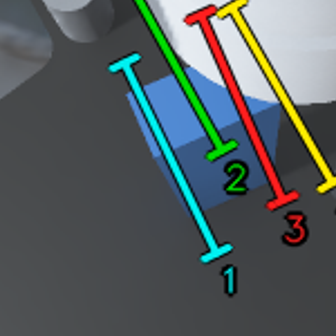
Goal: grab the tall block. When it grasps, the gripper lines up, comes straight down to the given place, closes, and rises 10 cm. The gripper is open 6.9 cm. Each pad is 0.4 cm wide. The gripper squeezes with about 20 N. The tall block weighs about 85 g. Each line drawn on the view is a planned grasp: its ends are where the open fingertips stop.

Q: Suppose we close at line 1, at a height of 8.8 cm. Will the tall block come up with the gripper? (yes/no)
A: yes
